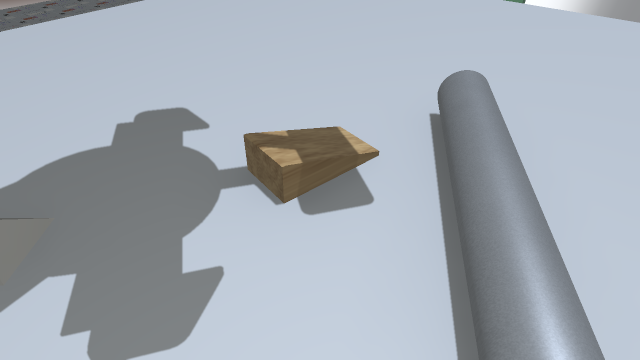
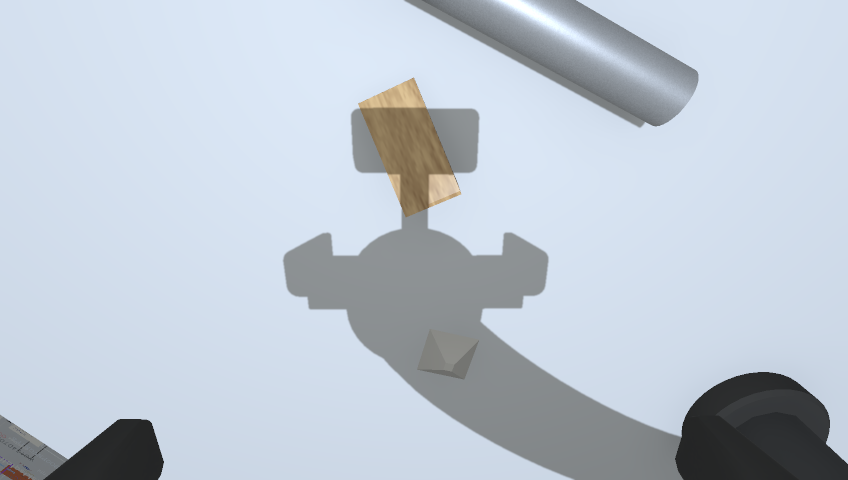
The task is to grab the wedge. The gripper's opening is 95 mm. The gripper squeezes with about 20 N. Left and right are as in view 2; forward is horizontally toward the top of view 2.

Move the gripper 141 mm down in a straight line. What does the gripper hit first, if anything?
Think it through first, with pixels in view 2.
Path of the gripper's tip: [420, 441] to [420, 206]
Height above the table: 178 mm to 37 mm
Nothing is in the way.
Answer: Nothing
